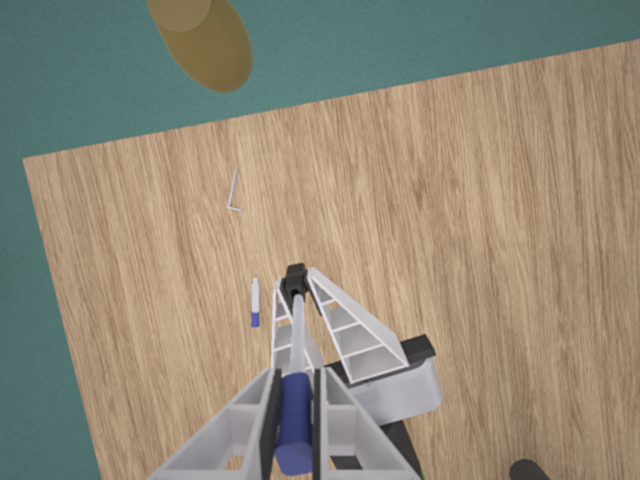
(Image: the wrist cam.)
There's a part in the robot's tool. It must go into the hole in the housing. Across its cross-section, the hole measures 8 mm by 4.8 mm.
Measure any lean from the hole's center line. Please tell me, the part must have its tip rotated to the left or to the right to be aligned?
To the right.
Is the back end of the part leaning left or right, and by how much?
Right, 2°
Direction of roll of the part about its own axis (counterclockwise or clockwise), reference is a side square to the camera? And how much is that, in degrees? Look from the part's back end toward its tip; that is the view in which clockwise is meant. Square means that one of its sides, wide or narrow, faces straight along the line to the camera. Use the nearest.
13° counterclockwise
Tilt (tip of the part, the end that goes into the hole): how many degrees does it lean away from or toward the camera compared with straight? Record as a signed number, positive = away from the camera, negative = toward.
2°
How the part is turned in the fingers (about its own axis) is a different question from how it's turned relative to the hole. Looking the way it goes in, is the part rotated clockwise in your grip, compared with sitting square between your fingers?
No
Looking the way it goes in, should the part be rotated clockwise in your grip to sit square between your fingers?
Yes
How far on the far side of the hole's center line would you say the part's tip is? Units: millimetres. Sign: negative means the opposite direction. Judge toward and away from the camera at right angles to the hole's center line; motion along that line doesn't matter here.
+2.0
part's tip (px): (299, 300)
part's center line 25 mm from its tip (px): (298, 332)
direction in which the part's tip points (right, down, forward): [-0.06, -0.34, 0.94]
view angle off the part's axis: 33°
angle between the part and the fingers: 6°
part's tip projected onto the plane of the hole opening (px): (299, 298)
